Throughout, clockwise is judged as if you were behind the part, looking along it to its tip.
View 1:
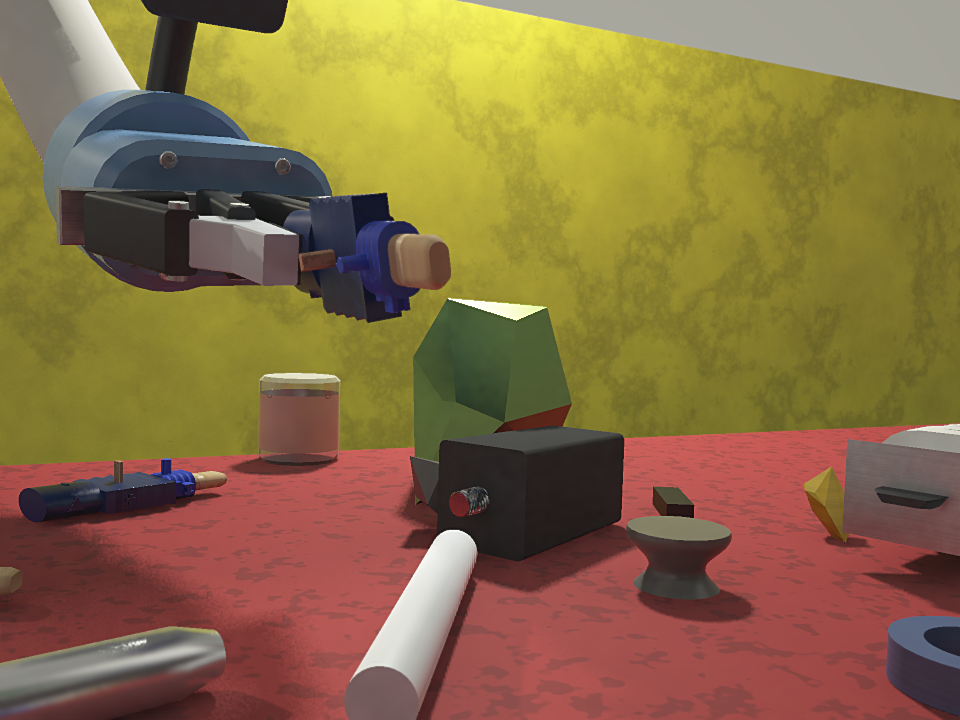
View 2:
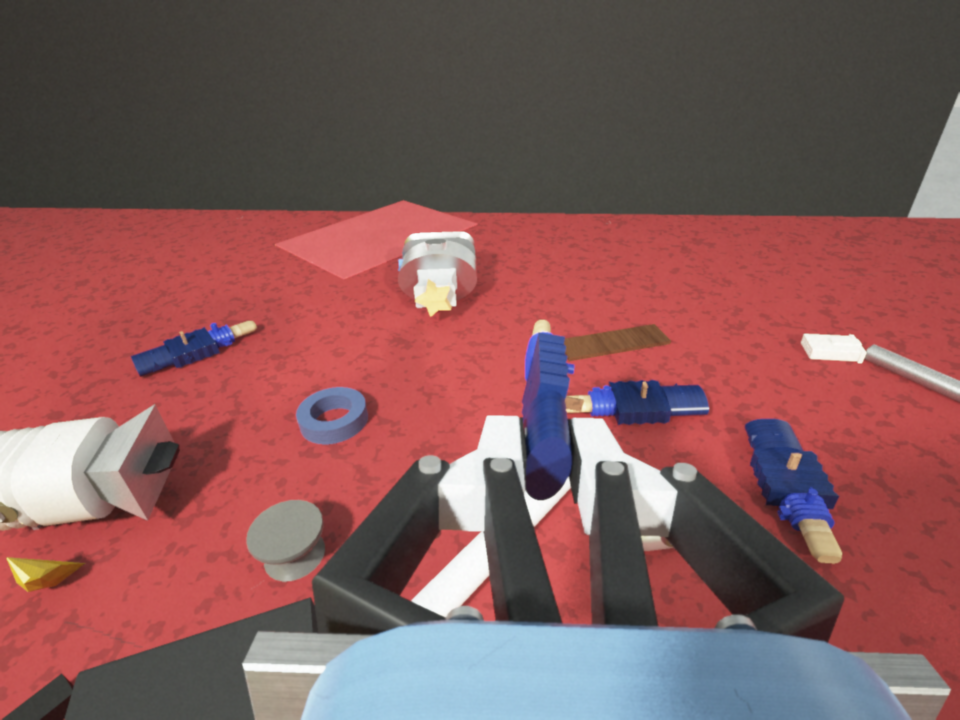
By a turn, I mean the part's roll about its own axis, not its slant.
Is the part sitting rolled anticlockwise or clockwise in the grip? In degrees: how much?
clockwise, 8°
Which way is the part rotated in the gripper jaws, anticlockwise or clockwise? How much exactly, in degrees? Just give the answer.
clockwise, 8°
